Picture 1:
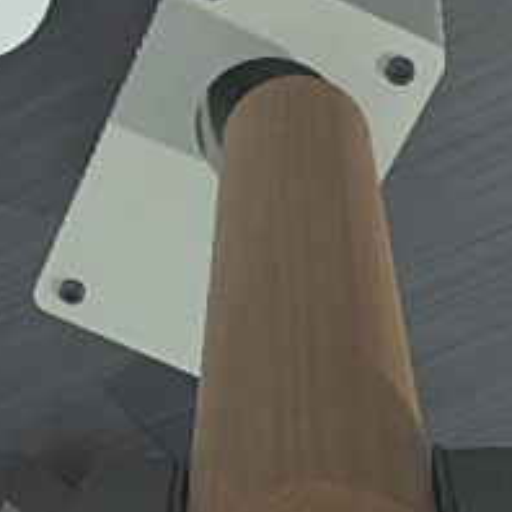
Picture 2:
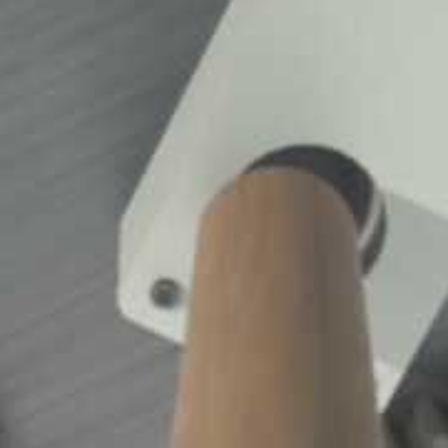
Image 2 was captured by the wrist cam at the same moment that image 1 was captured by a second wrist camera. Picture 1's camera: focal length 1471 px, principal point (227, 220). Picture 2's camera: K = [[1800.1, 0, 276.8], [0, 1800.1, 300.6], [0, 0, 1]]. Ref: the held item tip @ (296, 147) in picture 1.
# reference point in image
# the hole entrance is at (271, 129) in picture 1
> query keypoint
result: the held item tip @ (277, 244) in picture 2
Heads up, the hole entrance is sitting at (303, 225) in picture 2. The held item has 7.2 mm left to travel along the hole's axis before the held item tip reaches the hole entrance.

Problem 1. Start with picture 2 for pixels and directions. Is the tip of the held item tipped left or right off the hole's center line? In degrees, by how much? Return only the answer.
Right, 5 degrees

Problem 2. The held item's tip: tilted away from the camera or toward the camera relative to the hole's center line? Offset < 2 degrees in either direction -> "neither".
Toward

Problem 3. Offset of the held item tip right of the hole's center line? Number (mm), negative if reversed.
-4.0

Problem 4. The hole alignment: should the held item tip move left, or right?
Right

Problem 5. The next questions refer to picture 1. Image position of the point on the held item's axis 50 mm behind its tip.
(302, 304)

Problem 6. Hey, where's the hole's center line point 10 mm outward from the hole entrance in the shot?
(266, 158)

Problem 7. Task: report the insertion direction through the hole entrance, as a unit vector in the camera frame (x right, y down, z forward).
[0.10, -0.46, 0.88]

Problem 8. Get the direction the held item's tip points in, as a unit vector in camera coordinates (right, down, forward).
[0.03, -0.39, 0.92]

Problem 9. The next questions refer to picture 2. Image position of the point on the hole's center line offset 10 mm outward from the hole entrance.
(310, 245)

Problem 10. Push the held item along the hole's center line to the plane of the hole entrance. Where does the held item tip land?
(273, 229)

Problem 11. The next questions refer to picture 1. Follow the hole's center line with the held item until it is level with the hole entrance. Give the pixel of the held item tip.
(299, 126)

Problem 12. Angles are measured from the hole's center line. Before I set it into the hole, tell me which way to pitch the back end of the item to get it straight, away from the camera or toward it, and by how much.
Away from the camera by 5°

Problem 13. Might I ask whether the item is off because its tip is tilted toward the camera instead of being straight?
No

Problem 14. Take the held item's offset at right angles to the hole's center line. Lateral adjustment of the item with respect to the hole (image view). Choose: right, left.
Left

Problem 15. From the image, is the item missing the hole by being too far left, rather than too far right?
No

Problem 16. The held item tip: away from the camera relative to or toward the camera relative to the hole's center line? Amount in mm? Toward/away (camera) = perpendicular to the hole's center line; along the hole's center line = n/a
Toward, 1.2 mm
